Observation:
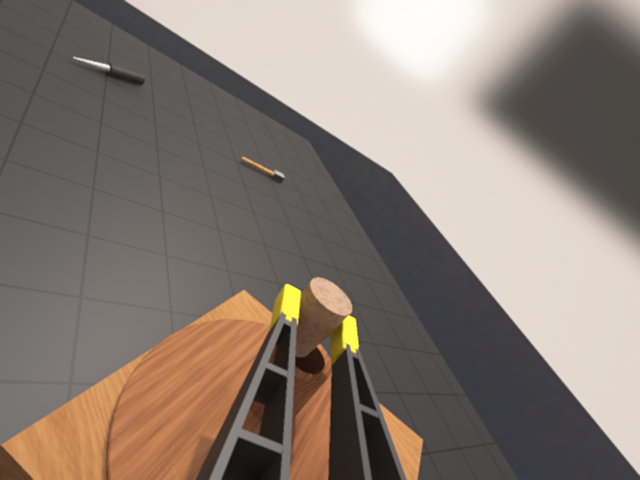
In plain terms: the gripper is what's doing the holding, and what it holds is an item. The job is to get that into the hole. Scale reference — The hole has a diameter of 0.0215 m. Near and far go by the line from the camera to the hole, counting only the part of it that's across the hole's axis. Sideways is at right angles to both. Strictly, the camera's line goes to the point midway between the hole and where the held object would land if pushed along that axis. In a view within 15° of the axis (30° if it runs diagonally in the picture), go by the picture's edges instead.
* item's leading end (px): (293, 341)
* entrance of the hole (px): (305, 354)
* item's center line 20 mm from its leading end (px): (317, 312)
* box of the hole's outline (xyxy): [285, 336, 324, 374]
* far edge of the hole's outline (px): (313, 343)
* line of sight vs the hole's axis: 53°
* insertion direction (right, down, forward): [-0.52, 0.76, 0.38]
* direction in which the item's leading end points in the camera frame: [-0.56, 0.74, 0.37]
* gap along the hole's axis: 2.4 mm
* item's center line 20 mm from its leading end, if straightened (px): (316, 311)
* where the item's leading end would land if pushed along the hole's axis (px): (291, 345)

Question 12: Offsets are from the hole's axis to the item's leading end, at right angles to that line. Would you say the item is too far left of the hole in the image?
Yes
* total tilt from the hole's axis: 2°
